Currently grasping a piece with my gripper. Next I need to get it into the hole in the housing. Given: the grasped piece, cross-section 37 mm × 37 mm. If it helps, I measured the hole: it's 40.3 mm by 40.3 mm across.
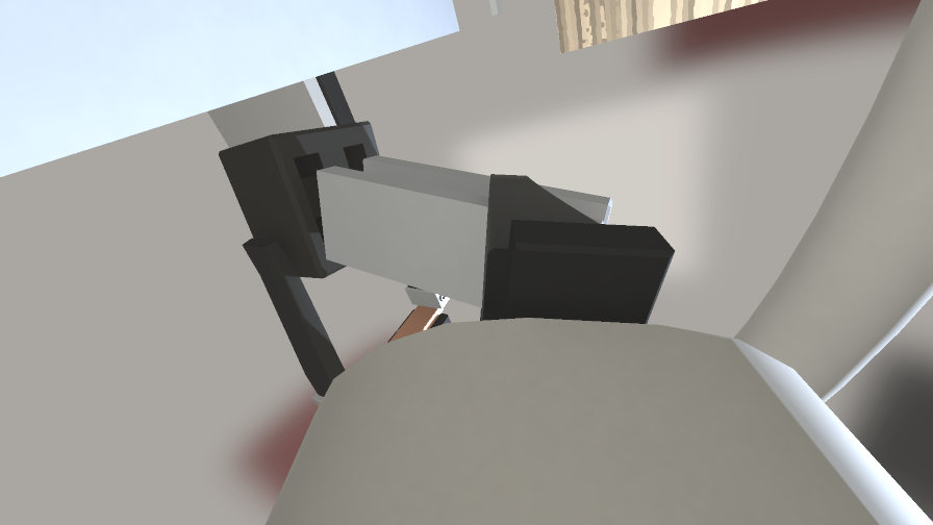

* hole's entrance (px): (344, 192)
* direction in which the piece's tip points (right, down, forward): [-0.91, -0.25, 0.33]
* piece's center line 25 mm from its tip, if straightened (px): (392, 200)
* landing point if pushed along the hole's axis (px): (328, 206)
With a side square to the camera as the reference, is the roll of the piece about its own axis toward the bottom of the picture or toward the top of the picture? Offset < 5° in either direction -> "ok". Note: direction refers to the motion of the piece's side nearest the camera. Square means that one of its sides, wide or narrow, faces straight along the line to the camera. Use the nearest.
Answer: down
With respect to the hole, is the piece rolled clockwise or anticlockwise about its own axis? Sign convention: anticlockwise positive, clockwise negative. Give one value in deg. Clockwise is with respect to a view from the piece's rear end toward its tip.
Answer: -1
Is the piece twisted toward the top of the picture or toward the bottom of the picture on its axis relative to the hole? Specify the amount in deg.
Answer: up, 1°
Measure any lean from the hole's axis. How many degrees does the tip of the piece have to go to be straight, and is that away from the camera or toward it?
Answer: 10°, away from the camera
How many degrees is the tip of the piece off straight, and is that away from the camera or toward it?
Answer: 10°, toward the camera
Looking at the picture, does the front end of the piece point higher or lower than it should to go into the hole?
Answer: higher
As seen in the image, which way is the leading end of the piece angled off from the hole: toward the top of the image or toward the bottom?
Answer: top
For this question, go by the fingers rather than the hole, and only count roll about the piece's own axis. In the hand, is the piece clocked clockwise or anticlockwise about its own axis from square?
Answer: clockwise
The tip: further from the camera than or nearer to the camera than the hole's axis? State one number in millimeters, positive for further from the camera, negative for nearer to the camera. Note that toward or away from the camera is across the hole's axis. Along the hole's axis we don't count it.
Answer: -11
